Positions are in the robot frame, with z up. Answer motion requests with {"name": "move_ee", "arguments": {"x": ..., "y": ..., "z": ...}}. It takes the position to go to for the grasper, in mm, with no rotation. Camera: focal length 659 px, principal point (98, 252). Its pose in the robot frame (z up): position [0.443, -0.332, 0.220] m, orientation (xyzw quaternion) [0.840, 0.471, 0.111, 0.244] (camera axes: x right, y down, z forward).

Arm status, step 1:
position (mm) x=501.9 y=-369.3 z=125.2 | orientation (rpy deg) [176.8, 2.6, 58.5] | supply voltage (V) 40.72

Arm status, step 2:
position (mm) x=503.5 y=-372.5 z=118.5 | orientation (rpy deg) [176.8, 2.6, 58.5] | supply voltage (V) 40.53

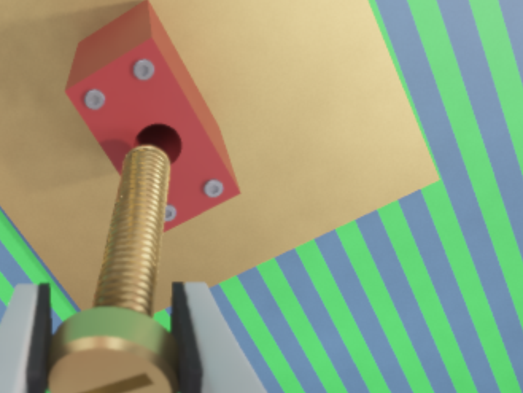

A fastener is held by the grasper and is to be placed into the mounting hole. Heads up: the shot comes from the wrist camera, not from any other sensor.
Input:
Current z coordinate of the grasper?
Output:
118.5 mm
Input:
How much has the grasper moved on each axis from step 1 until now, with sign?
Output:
x=1.6 y=-3.2 z=-6.7
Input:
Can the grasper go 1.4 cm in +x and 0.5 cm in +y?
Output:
{"name": "move_ee", "arguments": {"x": 517.5, "y": -367.5, "z": 118.5}}
